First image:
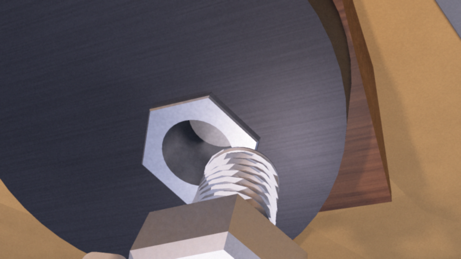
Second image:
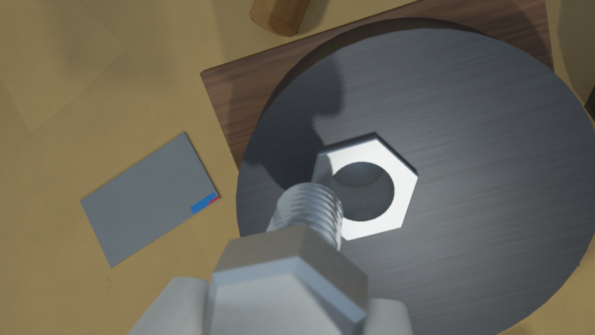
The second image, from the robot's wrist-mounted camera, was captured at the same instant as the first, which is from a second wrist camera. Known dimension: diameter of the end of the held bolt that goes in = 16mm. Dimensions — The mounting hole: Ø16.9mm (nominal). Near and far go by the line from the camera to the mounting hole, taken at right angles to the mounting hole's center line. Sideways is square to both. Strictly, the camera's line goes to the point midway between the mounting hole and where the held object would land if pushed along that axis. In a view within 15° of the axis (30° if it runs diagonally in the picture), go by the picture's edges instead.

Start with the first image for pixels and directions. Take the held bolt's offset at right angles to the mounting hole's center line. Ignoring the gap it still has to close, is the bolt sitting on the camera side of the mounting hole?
Yes

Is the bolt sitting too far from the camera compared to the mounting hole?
No

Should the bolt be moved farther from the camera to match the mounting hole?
Yes

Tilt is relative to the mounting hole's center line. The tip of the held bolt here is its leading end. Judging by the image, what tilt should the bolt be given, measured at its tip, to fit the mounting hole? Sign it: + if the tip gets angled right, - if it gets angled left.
4°

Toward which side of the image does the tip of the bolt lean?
Left

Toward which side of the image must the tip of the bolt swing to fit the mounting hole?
Right

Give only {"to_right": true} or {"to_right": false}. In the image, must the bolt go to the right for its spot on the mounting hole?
{"to_right": false}

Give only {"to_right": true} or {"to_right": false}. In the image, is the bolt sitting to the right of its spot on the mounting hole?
{"to_right": true}

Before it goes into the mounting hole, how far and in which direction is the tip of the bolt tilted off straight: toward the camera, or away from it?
3° away from the camera

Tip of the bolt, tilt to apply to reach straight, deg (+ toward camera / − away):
3°

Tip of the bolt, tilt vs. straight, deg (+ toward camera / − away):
-3°
